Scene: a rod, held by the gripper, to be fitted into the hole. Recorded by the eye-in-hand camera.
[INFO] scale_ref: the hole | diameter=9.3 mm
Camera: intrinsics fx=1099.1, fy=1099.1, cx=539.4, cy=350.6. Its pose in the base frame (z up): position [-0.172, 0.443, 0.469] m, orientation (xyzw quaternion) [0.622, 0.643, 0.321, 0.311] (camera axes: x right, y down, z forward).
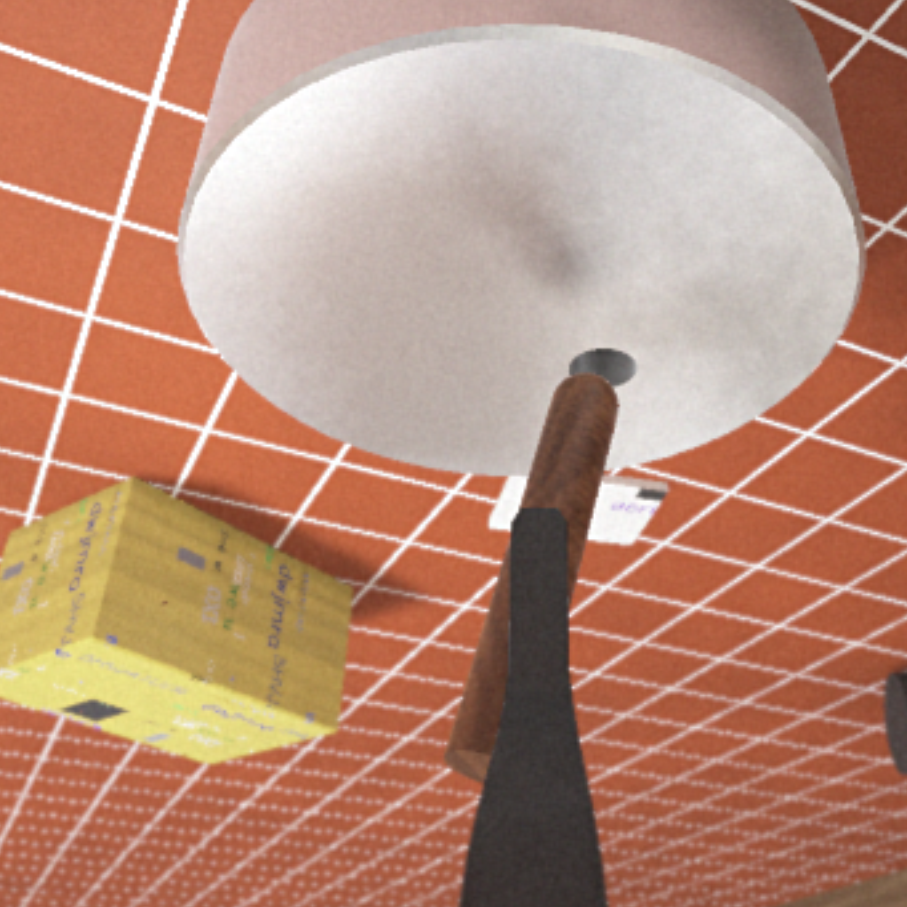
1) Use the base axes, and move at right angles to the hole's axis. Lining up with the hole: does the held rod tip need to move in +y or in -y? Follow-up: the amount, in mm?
2.3 mm +y
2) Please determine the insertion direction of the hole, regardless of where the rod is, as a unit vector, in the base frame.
[0.00, 0.00, -1.00]
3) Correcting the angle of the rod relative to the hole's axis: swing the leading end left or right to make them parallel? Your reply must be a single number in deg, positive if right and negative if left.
-14
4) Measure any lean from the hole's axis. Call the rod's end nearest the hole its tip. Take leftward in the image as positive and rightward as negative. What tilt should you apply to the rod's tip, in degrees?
14°
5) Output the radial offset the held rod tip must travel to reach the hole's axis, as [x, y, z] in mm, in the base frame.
[8.2, 2.3, 0.0]
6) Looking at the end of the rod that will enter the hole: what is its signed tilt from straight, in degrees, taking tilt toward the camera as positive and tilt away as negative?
-4°
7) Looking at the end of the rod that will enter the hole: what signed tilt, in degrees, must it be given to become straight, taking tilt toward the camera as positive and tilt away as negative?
4°
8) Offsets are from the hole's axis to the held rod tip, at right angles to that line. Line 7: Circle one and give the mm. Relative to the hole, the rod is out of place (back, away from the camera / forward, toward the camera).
Forward, toward the camera, 8.4 mm
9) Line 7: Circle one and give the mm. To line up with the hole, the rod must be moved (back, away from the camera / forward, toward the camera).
Back, away from the camera, 8.4 mm
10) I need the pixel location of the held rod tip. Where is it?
[591, 381]
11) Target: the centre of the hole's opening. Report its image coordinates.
[602, 369]
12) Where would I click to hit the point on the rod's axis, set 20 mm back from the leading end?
[554, 515]
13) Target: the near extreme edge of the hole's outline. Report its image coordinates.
[602, 348]
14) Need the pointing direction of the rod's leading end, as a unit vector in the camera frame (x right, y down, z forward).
[0.24, -0.74, 0.63]
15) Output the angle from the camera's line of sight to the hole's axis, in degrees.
54
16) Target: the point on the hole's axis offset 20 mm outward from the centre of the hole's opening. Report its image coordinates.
[608, 499]
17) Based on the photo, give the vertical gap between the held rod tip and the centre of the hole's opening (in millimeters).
7.9
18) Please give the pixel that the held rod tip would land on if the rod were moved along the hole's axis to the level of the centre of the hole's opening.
[590, 331]
